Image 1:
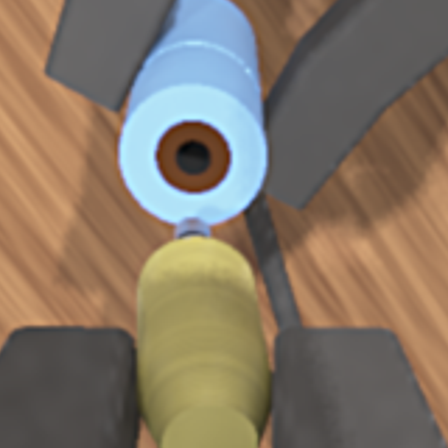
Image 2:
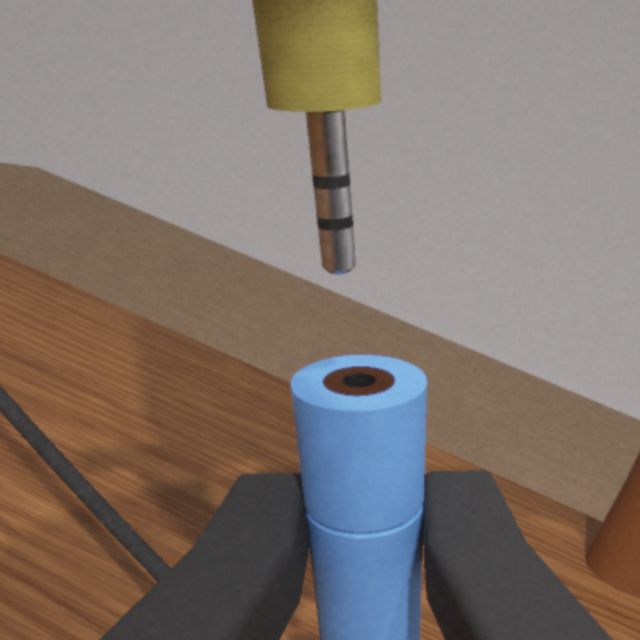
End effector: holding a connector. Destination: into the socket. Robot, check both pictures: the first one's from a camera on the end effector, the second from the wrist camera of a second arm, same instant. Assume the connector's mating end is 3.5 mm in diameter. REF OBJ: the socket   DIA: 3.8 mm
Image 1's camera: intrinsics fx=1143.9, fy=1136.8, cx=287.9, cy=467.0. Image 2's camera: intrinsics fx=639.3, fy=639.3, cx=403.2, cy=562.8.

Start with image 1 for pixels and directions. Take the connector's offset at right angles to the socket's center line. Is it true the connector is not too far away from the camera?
No
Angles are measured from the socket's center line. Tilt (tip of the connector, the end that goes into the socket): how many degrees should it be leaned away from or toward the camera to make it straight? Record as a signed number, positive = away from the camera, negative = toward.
-2.0°
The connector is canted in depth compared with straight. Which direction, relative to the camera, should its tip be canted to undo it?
Toward the camera
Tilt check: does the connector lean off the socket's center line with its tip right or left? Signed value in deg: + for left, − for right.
2.9
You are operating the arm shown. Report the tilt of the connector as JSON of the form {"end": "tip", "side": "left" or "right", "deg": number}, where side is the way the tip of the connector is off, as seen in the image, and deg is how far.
{"end": "tip", "side": "left", "deg": 2.9}
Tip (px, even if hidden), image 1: (191, 231)
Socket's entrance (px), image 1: (193, 157)
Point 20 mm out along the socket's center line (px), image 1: (189, 236)
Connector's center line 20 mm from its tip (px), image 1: (199, 322)
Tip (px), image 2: (339, 270)
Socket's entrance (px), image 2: (359, 380)
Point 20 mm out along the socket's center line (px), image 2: (349, 166)
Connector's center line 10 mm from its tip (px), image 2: (329, 156)
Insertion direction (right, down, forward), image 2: [0.00, 0.78, 0.63]
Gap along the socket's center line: 10.5 mm
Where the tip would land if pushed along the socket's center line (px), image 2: (345, 369)
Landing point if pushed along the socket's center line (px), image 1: (193, 191)
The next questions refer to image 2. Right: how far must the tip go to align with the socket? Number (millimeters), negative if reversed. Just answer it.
1.5
